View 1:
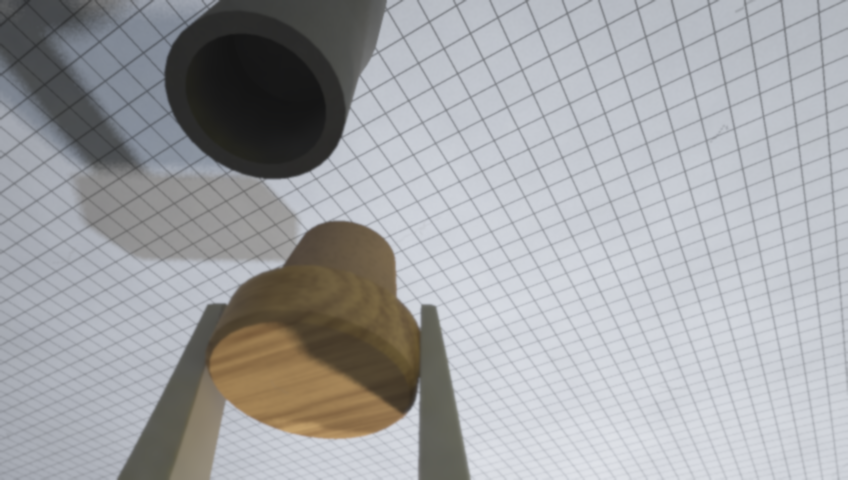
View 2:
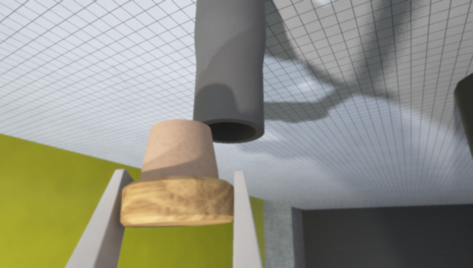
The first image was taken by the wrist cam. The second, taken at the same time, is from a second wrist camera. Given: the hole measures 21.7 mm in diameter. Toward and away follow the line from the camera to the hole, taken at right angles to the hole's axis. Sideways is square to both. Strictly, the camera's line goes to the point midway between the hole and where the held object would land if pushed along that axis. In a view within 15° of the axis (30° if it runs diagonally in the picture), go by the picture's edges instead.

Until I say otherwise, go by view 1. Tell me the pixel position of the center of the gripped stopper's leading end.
(347, 259)
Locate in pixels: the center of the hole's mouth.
(257, 104)
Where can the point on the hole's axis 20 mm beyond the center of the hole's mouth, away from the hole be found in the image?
(214, 172)
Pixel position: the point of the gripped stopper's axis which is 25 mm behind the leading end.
(312, 381)
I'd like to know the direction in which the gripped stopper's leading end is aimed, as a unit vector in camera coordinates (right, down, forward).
[0.07, -0.64, 0.76]
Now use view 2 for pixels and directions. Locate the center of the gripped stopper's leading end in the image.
(181, 130)
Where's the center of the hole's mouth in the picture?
(228, 132)
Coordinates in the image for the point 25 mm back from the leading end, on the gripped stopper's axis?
(179, 219)
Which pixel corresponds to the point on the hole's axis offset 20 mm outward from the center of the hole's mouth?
(227, 184)
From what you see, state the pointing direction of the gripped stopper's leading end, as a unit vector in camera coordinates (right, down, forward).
[-0.05, -0.94, 0.35]
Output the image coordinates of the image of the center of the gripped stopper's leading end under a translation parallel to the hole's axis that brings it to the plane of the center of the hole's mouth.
(183, 104)
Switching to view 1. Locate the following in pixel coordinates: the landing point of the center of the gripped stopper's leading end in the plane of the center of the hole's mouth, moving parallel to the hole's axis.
(352, 228)
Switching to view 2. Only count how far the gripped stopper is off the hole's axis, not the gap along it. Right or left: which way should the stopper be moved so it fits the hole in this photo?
right
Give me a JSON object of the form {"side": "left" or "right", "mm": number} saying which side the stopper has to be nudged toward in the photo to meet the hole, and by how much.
{"side": "right", "mm": 15.7}
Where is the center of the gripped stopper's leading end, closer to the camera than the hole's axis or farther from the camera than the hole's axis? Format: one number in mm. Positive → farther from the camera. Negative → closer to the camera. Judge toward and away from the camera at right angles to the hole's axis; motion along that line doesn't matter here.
-23.1
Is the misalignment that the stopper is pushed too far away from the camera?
No
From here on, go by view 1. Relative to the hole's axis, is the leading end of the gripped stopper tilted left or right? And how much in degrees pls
right, 3.1°
